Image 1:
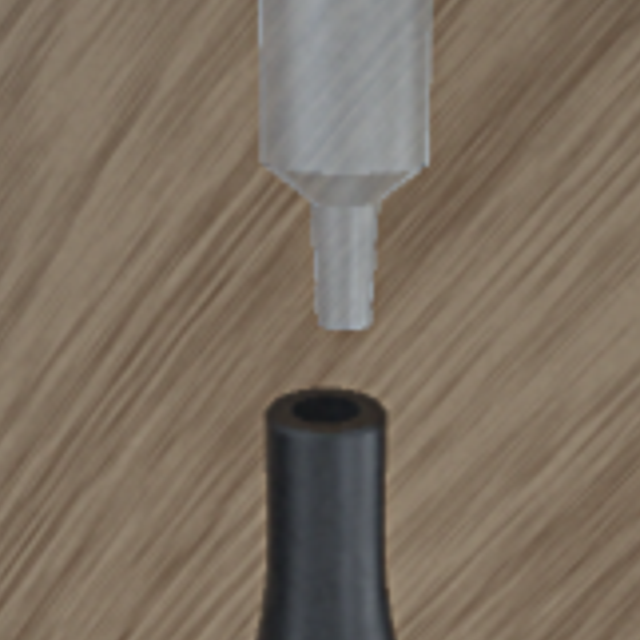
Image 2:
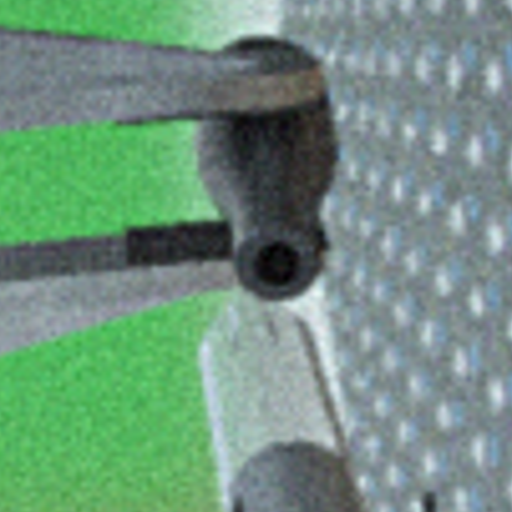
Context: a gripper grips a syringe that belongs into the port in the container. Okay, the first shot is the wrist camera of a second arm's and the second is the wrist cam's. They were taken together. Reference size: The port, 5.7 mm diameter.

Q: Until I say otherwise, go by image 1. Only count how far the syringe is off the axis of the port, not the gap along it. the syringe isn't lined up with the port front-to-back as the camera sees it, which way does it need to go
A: back, away from the camera
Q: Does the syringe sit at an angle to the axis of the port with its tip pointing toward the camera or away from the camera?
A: toward
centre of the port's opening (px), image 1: [325, 409]
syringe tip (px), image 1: [344, 323]
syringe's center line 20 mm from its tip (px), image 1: [345, 61]
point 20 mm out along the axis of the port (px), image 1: [325, 170]
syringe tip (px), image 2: [247, 307]
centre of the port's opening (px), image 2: [277, 264]
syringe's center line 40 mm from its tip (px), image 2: [289, 483]
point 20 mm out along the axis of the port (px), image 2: [284, 335]
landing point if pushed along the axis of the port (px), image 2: [245, 277]
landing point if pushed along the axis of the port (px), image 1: [343, 428]
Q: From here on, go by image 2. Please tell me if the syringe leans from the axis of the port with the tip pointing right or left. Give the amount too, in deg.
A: left, 4°
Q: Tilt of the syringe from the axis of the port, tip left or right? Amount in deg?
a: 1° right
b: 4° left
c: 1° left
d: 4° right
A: b
